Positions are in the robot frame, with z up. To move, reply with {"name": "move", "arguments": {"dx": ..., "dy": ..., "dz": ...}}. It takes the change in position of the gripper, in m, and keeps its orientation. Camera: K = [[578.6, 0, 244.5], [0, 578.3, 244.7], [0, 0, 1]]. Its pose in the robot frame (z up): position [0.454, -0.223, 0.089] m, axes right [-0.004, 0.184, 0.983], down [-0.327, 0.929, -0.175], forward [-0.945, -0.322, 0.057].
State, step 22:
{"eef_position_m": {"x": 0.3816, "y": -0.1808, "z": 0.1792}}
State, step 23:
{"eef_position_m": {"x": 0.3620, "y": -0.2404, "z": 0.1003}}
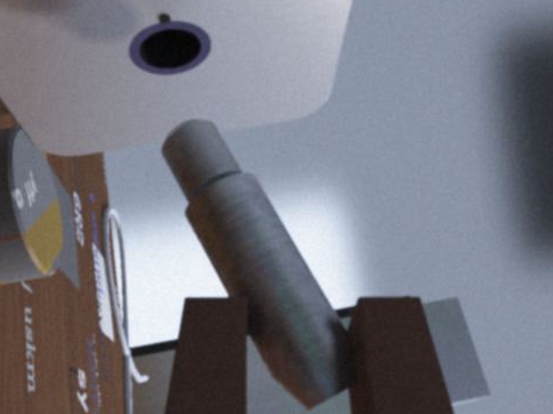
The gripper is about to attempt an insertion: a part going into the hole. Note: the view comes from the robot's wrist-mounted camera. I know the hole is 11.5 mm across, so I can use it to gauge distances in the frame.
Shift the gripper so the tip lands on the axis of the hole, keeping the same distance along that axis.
{"name": "move", "arguments": {"dx": 0.0014, "dy": 0.0000, "dz": 0.0001}}
